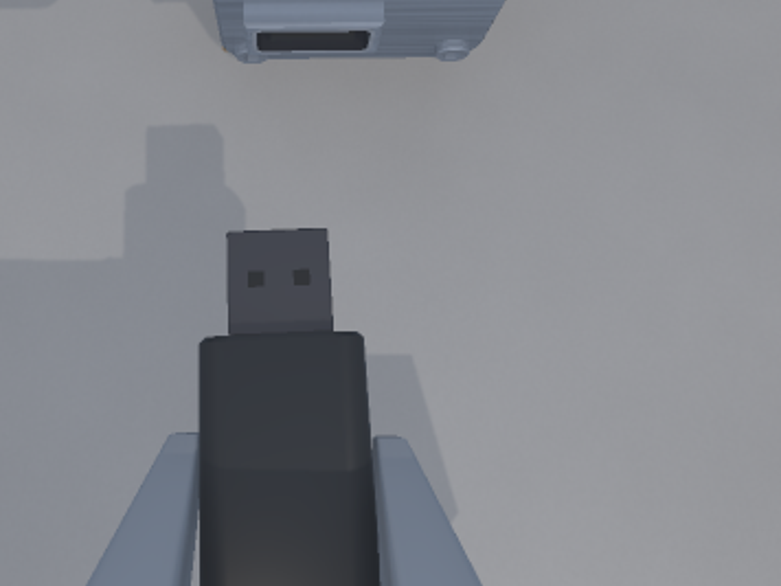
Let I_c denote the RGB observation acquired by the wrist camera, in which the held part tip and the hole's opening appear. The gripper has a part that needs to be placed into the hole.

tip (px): (277, 232)
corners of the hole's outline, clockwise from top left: (255, 31), (371, 30), (366, 50), (257, 51)
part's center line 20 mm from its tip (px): (283, 409)
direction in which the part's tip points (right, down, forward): [-0.04, -0.95, 0.32]
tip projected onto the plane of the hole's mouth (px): (276, 80)
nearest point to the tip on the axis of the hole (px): (316, 211)
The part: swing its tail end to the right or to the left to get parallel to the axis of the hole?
left
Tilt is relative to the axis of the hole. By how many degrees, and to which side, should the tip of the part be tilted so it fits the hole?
2° to the right
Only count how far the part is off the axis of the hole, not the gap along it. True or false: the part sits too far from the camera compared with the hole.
True
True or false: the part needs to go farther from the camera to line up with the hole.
False
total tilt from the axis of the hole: 2°
